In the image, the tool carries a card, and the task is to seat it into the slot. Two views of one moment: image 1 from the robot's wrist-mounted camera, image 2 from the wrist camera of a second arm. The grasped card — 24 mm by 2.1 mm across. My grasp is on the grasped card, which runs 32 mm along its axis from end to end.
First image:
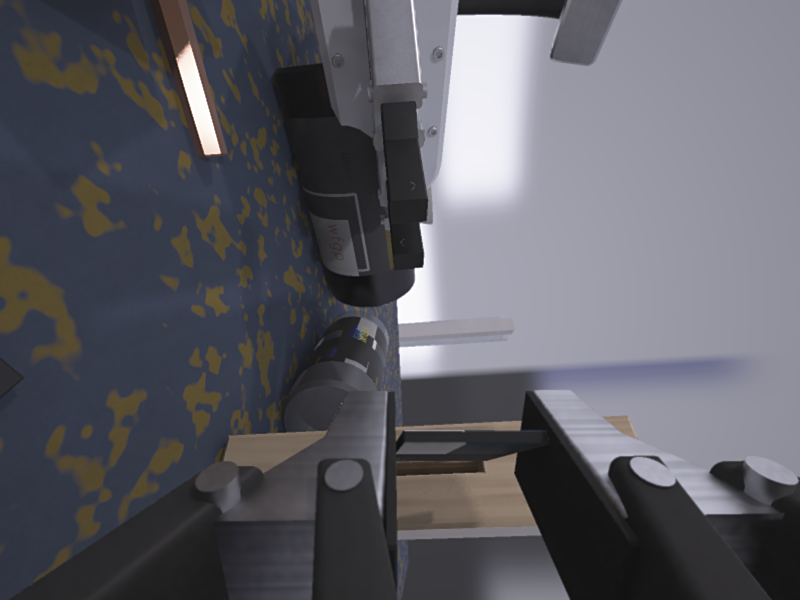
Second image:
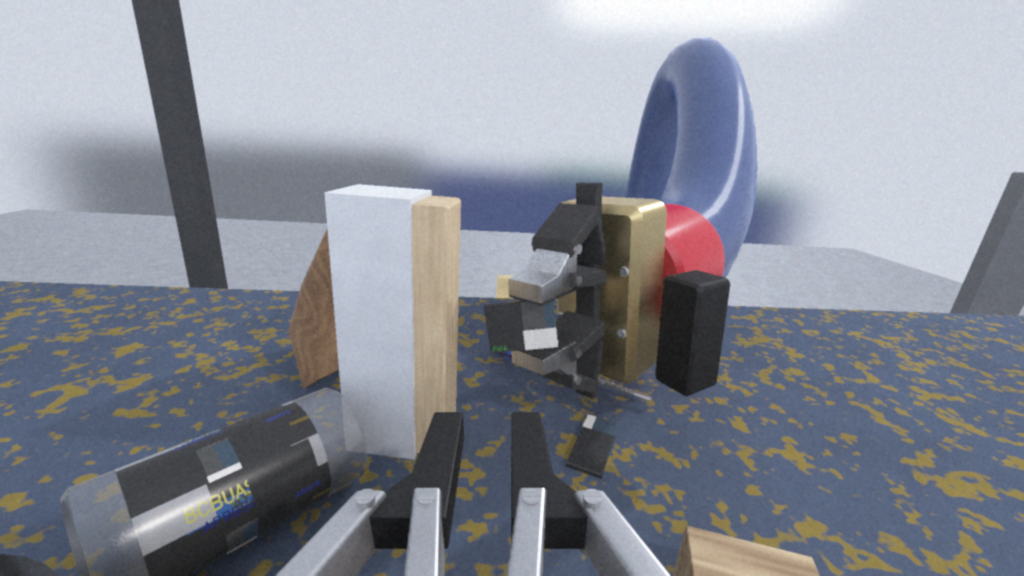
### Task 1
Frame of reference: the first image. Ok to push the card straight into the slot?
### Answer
Not yet. Tilt the card's rear end 10.6° left and 4.8° up in the image, pivoting on its leading end. Then push it straight in.
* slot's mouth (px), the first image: x=438, y=467
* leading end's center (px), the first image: x=438, y=456
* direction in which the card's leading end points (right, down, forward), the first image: [-0.10, 0.50, 0.86]
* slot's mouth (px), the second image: x=452, y=325
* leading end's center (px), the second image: x=487, y=329
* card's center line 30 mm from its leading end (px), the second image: x=551, y=323
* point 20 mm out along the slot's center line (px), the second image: x=494, y=330
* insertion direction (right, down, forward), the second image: [-0.99, -0.09, 0.07]
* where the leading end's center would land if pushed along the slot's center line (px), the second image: x=452, y=325
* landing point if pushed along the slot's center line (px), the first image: x=438, y=467
